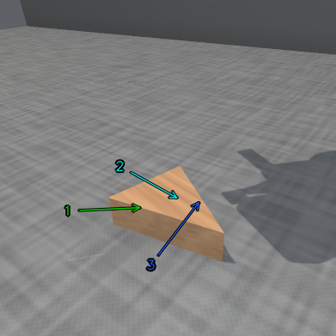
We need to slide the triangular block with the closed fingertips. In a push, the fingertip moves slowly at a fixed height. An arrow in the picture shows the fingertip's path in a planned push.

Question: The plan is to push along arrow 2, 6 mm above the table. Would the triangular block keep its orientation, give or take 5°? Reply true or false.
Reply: false
